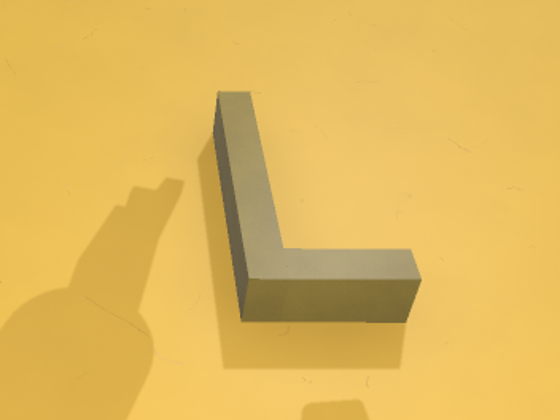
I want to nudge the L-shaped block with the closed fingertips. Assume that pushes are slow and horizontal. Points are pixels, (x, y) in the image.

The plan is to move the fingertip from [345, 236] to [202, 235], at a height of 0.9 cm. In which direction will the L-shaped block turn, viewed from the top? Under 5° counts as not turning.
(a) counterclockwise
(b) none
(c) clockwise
c
